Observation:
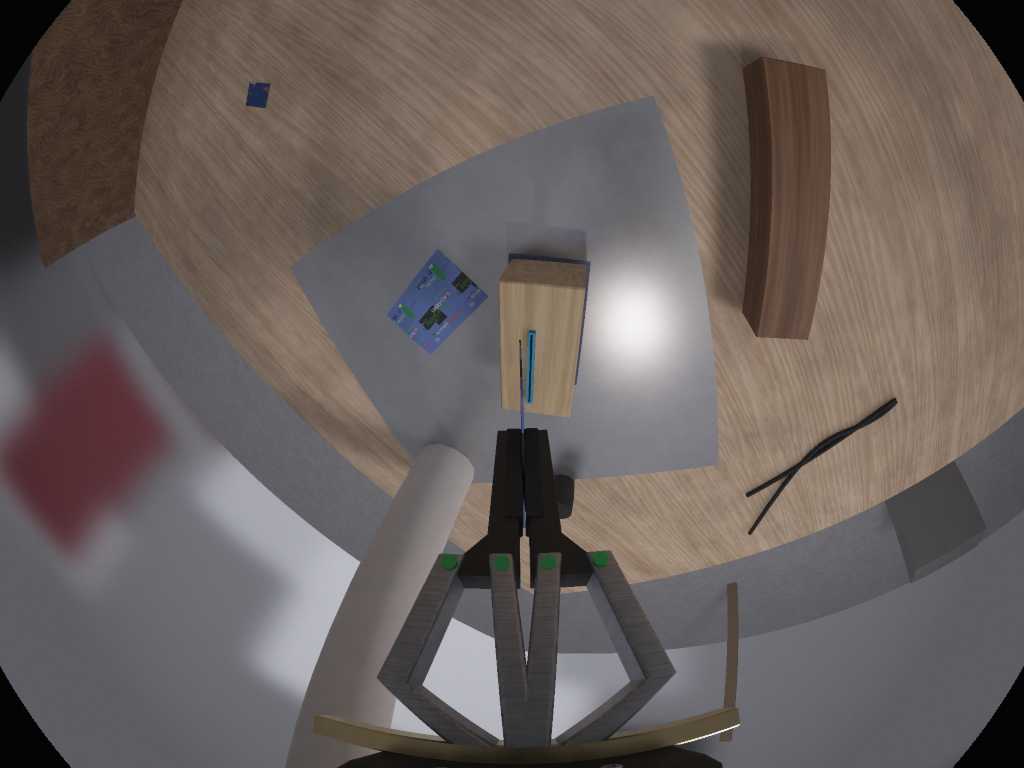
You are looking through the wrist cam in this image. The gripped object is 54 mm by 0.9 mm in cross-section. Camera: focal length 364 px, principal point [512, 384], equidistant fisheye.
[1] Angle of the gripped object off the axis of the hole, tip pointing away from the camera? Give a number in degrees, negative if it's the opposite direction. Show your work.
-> If it were straight, the gripped object would be seen about 39° from end-on
It's seen about 19° from end-on
Its tail end leans 39 - 19 = 20° nearer to the camera, so its tip points further from the camera
Answer: +20
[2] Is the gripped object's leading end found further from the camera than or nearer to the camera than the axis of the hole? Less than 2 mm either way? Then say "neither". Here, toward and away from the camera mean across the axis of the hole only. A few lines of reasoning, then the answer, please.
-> Tip at [521, 387], hole at [530, 370]
Gap along the axis ≈ 35.8 mm
Pushed straight in, it lands at [530, 353]
Its miss has a component of 17.3 px nearer to the camera
Scale that way ≈ 1.26 px/mm
Offset = 17.3 / 1.26 = 13.7 mm
Answer: Nearer
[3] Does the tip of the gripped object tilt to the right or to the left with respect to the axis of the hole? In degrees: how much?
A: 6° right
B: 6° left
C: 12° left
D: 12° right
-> B
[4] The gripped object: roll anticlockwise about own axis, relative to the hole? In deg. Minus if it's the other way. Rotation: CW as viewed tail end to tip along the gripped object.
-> +4
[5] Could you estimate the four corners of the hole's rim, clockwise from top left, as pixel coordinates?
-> [530, 336], [532, 336], [530, 401], [528, 401]
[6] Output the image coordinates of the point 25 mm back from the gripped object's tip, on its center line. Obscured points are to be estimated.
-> [521, 403]
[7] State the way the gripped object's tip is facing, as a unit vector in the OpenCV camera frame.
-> [0.01, -0.32, 0.95]
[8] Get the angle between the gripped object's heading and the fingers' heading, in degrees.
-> 23°
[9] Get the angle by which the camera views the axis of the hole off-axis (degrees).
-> 36°
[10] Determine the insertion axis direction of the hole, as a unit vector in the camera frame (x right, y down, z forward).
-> [0.20, -0.60, 0.77]
